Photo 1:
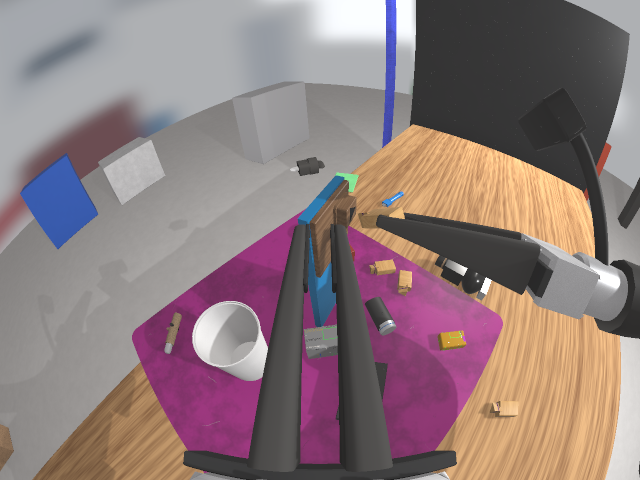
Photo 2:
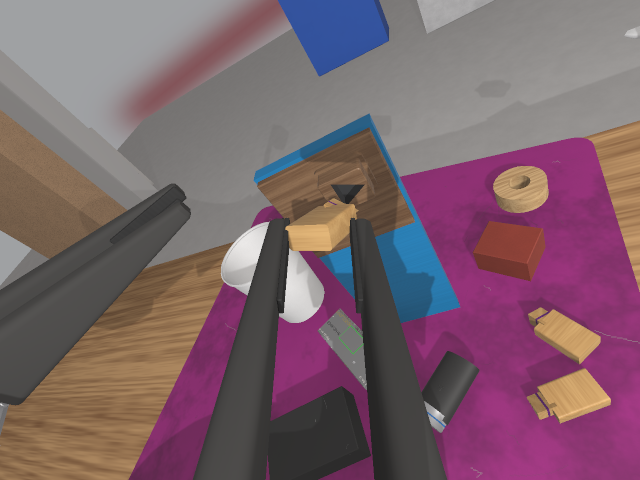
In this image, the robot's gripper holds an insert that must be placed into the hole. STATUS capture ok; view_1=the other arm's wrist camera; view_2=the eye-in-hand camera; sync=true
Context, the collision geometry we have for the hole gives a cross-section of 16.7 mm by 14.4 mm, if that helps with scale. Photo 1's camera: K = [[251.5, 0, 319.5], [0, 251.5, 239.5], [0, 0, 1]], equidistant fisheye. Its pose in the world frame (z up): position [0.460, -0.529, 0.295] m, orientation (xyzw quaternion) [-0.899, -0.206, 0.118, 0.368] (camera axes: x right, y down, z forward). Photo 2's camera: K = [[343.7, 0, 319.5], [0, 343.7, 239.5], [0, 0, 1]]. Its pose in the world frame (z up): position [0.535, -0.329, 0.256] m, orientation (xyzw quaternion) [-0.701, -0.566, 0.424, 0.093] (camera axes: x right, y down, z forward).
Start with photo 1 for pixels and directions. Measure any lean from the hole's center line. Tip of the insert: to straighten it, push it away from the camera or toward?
Toward
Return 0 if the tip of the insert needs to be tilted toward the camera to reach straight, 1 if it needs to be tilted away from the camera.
0
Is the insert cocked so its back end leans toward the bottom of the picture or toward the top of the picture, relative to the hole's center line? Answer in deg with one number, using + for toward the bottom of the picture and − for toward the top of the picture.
-14
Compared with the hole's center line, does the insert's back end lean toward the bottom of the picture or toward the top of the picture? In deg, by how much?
14° up
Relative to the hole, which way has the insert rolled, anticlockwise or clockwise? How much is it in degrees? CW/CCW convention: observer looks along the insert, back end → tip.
12° clockwise
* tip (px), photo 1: (362, 219)
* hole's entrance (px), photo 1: (351, 212)
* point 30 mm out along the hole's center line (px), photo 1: (384, 221)
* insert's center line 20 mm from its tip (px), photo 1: (380, 218)
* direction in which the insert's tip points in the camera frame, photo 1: [-0.61, -0.02, 0.79]
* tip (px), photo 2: (343, 211)
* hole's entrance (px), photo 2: (346, 192)
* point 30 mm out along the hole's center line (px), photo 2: (350, 235)
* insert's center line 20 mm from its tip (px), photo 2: (325, 224)
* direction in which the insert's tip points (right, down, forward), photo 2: [0.44, -0.36, 0.82]
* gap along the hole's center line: 11.0 mm
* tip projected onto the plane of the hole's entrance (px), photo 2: (342, 196)
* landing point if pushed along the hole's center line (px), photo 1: (350, 215)
